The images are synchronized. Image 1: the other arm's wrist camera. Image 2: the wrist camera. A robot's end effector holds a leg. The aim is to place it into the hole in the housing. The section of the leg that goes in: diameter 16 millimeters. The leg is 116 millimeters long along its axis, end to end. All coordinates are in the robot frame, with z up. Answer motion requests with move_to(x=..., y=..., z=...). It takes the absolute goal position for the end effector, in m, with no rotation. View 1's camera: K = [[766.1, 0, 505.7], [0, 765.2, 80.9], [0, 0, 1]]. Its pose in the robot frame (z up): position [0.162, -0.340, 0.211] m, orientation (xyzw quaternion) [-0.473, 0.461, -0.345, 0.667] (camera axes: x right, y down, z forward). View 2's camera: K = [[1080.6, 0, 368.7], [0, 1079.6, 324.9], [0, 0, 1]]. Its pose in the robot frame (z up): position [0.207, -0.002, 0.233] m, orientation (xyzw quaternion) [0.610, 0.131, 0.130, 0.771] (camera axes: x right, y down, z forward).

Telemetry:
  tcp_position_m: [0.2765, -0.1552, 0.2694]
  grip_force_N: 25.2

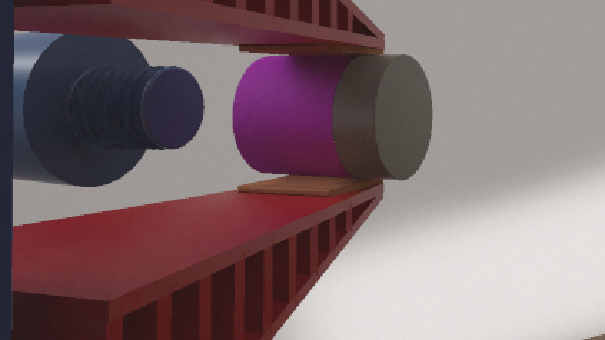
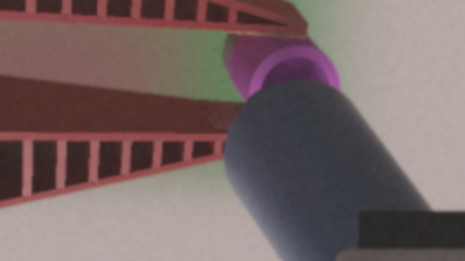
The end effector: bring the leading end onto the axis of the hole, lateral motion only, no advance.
move_to(x=0.2857, y=-0.1548, z=0.2683)
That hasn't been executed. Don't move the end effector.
move_to(x=0.2765, y=-0.1552, z=0.2694)
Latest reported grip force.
25.2 N
